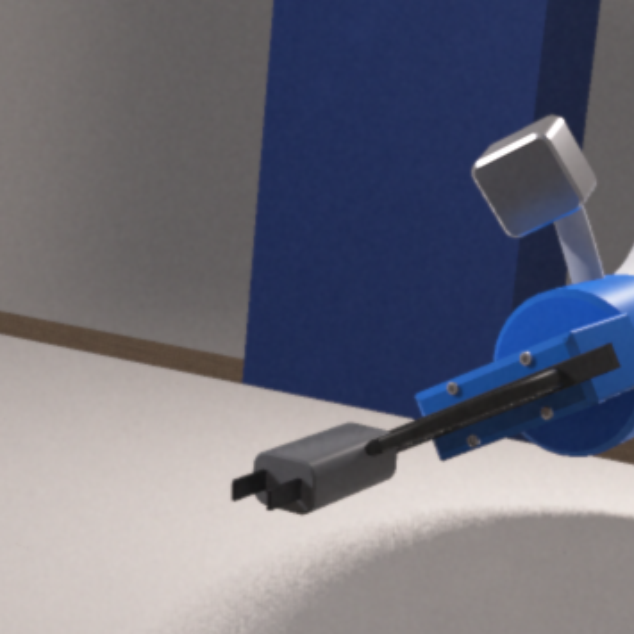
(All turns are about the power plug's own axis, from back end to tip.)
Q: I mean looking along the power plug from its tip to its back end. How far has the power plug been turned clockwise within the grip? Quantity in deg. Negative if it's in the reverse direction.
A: 29
